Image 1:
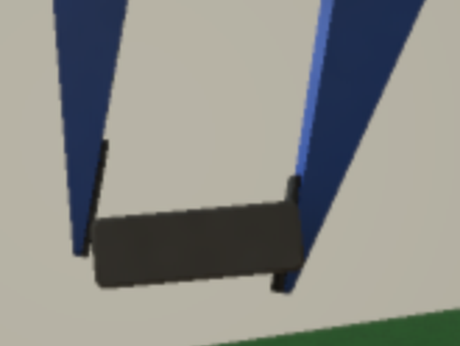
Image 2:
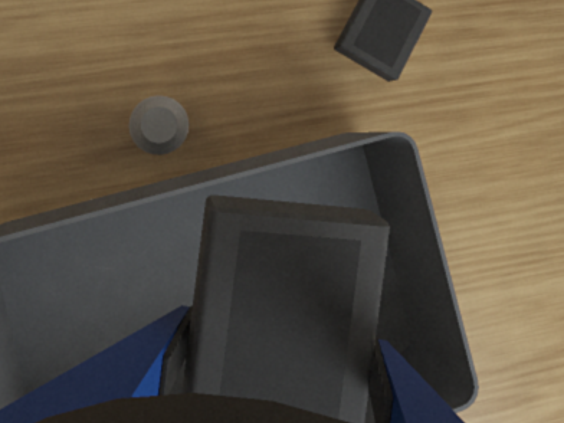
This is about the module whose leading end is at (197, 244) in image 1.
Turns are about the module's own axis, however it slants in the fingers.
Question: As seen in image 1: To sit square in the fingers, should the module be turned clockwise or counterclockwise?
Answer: Clockwise

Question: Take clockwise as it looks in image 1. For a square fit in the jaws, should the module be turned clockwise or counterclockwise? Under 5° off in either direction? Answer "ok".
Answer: Clockwise
